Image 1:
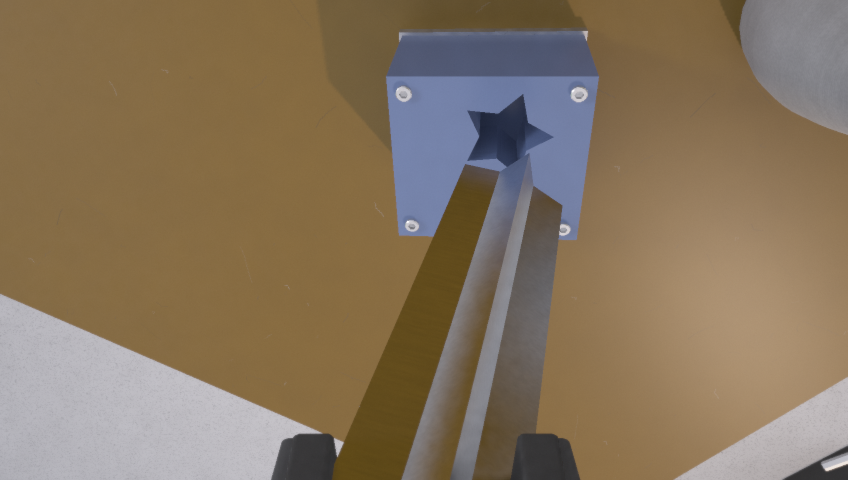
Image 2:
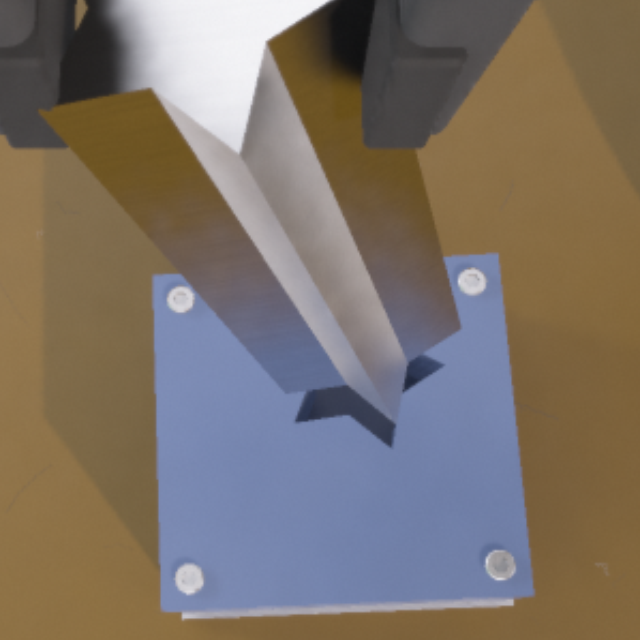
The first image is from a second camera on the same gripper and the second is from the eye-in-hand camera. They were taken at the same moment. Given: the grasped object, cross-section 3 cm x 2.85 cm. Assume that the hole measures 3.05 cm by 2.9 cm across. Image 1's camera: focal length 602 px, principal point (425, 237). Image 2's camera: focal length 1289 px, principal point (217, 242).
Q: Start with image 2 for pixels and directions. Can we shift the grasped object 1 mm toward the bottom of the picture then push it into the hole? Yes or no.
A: No. That move goes the wrong way. Swing the grasped object's rear end 8 degrees to the right and 3 degrees toward the bottom of the picture, pivoting on its leading end. Twist it 2 degrees anticlockwise, as seen from its rear end. Shift the grasped object 1 mm toward the top of the picture. Then guide it straight in.
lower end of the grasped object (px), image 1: (507, 198)
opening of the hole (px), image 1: (505, 136)
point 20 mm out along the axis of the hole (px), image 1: (506, 166)
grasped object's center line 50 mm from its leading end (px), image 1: (477, 306)
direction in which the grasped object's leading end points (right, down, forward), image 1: [0.24, -0.53, 0.81]
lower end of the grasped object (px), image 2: (362, 334)
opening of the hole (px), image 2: (359, 369)
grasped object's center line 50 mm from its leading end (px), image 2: (307, 229)
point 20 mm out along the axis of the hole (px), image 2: (360, 348)
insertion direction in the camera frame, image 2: [0.10, 0.28, 0.95]
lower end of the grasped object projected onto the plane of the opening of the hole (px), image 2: (360, 375)
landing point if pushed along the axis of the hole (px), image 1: (505, 139)
